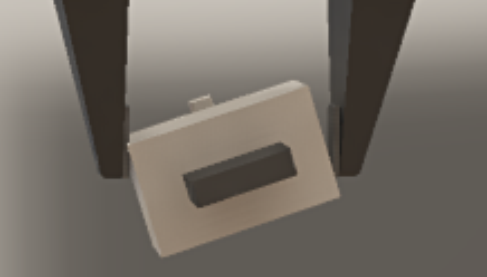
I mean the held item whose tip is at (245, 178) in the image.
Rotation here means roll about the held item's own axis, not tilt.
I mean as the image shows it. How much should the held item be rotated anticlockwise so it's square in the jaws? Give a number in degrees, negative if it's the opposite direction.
-18
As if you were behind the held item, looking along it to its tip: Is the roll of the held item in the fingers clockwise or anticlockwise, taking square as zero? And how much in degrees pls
clockwise, 18°
